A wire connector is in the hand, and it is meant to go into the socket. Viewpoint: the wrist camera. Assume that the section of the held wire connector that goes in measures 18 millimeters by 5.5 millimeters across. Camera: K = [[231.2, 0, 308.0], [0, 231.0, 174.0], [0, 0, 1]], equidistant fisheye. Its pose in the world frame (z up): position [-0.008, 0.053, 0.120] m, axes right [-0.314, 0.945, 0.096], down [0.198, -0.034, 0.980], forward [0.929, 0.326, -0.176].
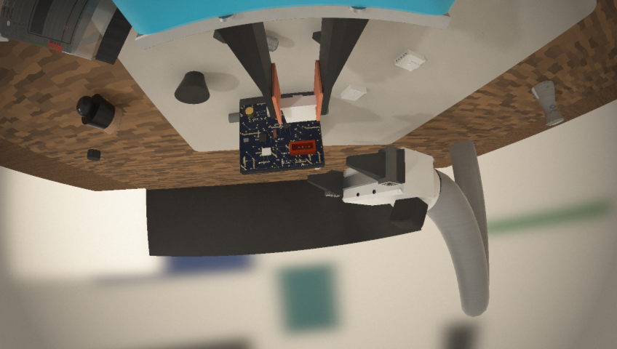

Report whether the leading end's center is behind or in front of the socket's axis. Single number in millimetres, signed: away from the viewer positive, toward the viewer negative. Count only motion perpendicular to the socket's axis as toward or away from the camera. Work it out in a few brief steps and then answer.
Leading end at [301, 117], socket at [302, 146]
Gap along the axis ≈ 60.0 mm
Pushed straight in, it lands at [302, 146]
Its miss has a component of 0.0 px toward the viewer
Scale that way ≈ 1.11 px/mm
Offset = 0.0 / 1.11 = 0.0 mm
Answer: 0.0

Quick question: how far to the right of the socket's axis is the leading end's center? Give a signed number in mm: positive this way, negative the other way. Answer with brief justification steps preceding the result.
Leading end at [301, 117], socket at [302, 146]
Gap along the axis ≈ 60.0 mm
Pushed straight in, it lands at [302, 146]
Its miss has a component of 0.1 px to the right
Scale that way ≈ 1.17 px/mm
Offset = 0.1 / 1.17 = 0.1 mm
Answer: 0.1

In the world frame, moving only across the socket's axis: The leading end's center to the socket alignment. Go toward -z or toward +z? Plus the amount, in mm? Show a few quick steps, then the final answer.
Move to the right ≈ -0.1 mm, along [-0.30, 0.95, 0.05]
Move away from the viewer ≈ 0.0 mm, along [-0.01, 0.04, -1.00]
z: -0.1 × 0.05 + 0.0 × -1.0 = 0.0 mm
Answer: 0.0 mm

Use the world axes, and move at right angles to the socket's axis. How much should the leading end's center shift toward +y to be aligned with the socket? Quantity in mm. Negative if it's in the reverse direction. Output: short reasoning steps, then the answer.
Move to the right ≈ -0.1 mm, along [-0.30, 0.95, 0.05]
Move away from the viewer ≈ 0.0 mm, along [-0.01, 0.04, -1.00]
y: -0.1 × 0.95 + 0.0 × 0.04 = -0.1 mm
Answer: -0.1

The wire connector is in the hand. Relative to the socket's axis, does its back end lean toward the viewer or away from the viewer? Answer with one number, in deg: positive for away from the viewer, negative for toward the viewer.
1

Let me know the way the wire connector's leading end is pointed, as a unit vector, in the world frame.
[0.93, 0.37, 0.02]

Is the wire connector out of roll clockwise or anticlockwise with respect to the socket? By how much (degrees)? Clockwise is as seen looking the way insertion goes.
1° clockwise

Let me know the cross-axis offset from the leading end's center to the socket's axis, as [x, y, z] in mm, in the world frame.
[0.0, -0.1, 0.0]

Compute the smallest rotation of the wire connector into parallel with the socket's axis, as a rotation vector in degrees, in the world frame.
[0, 1, -4]

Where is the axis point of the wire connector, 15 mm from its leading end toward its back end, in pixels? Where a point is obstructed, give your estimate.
[298, 106]

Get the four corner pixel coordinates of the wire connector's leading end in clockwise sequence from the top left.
[286, 115], [315, 112], [316, 120], [286, 123]

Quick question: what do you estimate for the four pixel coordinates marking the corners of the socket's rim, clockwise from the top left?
[291, 144], [312, 142], [313, 148], [292, 150]

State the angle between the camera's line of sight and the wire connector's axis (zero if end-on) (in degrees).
26
